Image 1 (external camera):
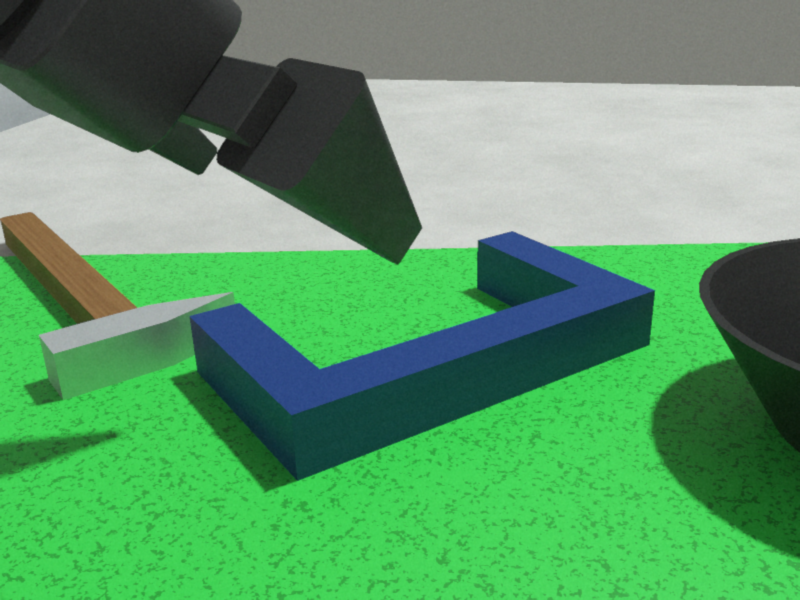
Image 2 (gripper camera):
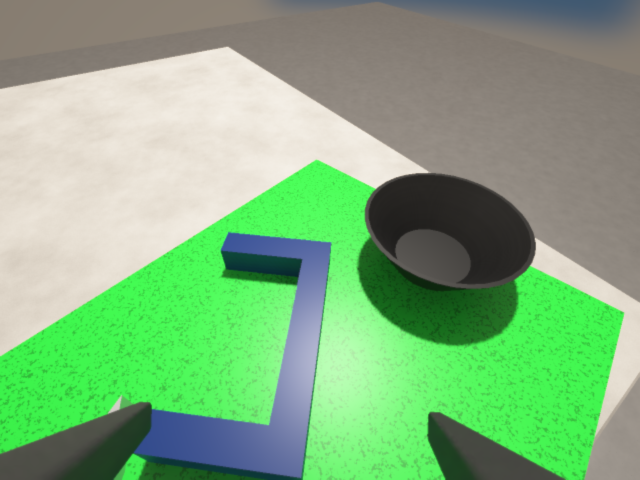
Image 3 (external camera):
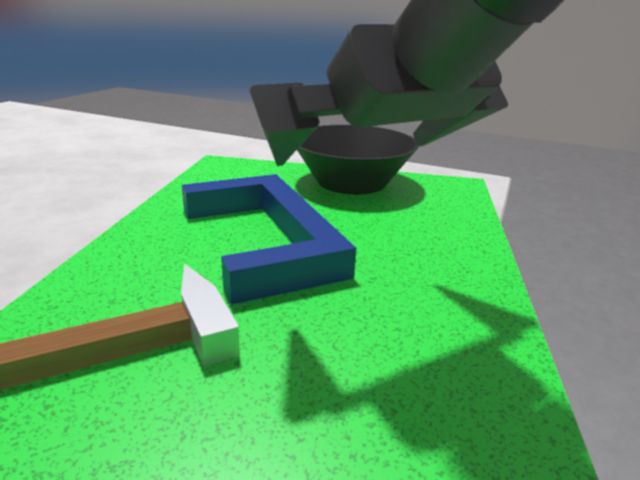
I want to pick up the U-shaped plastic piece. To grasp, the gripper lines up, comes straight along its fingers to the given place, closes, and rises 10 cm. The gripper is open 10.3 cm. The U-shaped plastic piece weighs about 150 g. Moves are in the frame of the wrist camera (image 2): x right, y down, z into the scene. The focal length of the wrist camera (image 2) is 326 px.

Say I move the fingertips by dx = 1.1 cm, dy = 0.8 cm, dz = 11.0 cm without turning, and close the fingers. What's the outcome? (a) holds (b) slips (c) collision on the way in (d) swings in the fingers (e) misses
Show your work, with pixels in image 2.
Open fingertips: (246, 342) and (391, 347)
Their height above the table: 0.9 cm
Way in: clear.
The fingers overlap it by 2.8 cm from their tips.
Width at the pads: 2.1 cm
Once gripped, the pads press on it head-on.
Weight: about 150 g
Center of mass: (276, 333)
The pads can hold that.
Answer: a
